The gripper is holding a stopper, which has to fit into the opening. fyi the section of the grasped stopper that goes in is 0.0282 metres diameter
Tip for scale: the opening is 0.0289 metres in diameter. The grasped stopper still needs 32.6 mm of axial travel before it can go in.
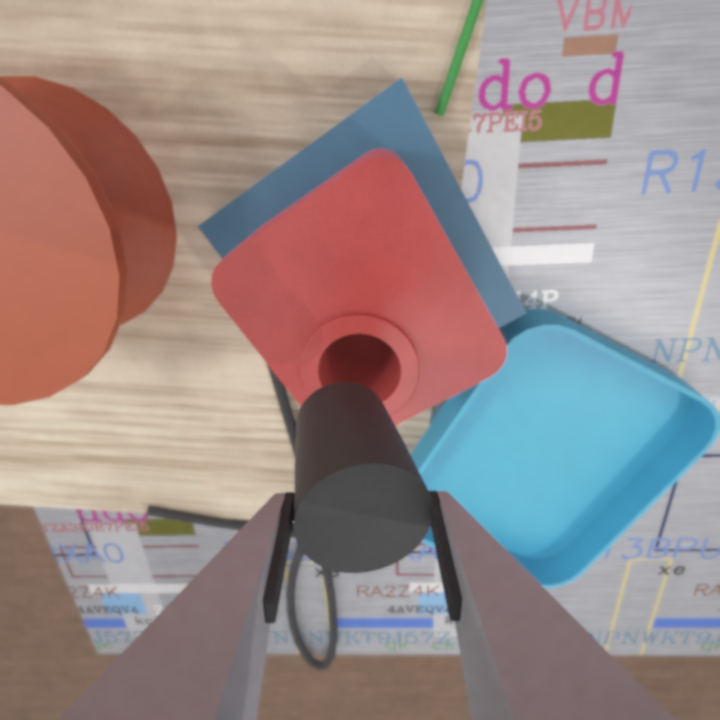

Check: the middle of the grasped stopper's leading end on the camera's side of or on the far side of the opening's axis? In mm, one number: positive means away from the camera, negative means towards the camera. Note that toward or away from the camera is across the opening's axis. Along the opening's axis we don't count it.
-0.3

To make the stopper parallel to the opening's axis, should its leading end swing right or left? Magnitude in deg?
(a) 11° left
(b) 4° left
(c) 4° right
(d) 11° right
d

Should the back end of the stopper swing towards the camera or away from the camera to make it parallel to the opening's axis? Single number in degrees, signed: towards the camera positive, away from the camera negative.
-2

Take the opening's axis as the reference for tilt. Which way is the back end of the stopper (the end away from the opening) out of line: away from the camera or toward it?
Toward it
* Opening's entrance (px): (359,372)
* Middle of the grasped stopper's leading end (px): (341,422)
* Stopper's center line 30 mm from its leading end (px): (358,491)
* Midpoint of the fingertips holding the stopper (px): (361,499)
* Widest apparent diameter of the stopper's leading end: 91 px
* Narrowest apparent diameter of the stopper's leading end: 76 px
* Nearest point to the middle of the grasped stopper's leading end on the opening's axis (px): (355,424)
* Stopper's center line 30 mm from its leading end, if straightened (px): (333,493)
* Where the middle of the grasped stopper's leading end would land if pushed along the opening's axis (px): (348,370)
